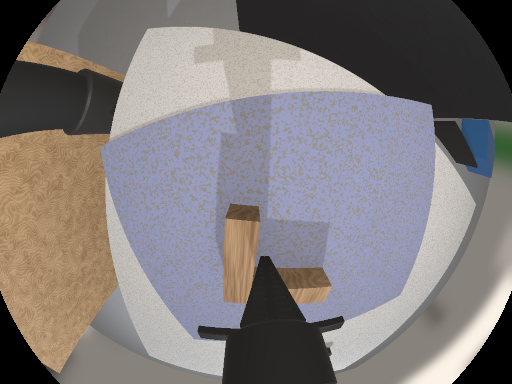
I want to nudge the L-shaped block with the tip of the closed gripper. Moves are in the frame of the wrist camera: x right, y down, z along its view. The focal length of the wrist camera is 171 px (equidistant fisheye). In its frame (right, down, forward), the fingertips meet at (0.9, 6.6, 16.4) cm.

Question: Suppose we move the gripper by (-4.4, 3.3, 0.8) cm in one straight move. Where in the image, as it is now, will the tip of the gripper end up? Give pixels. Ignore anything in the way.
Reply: (224, 280)

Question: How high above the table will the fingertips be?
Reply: 1.4 cm

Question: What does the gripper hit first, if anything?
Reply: The L-shaped block

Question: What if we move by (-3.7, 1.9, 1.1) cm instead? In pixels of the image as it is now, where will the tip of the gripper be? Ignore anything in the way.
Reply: (230, 269)

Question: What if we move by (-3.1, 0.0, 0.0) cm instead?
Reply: (233, 257)

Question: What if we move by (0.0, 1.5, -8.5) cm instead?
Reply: (270, 329)

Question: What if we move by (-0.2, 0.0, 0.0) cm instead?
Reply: (263, 257)
